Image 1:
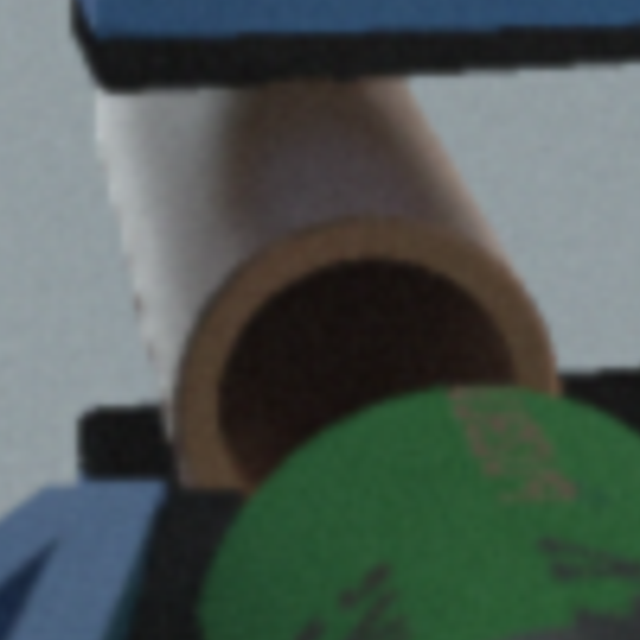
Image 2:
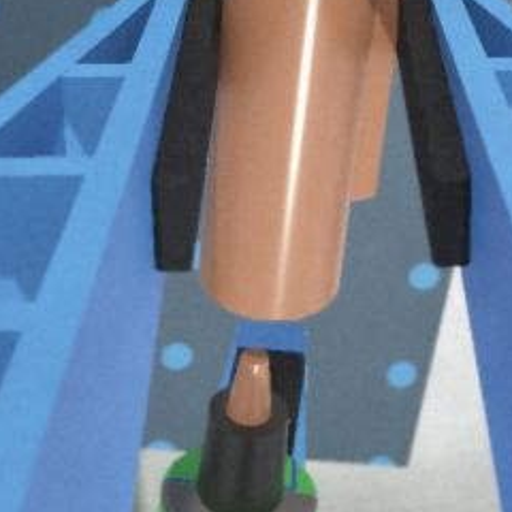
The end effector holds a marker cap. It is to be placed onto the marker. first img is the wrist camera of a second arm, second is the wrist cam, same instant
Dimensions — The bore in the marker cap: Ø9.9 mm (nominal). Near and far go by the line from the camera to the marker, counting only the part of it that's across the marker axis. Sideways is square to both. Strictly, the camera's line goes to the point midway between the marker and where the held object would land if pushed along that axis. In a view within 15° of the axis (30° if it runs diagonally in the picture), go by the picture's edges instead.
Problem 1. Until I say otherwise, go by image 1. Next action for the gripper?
It's lined up and straight, so slide it straight on.
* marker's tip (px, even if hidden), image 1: (395, 471)
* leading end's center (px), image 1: (368, 402)
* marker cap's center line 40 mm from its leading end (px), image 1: (251, 121)
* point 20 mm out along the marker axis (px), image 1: (323, 297)
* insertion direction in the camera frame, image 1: [0.16, 0.22, -0.96]
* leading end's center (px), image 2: (268, 279)
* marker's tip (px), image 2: (254, 356)
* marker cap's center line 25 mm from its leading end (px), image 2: (296, 27)
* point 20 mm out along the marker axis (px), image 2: (276, 166)
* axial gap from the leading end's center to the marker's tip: 8.5 mm
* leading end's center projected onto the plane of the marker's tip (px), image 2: (259, 357)
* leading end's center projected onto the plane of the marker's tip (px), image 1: (401, 482)
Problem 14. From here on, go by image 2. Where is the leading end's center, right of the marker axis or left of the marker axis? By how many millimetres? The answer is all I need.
right, 0.4 mm
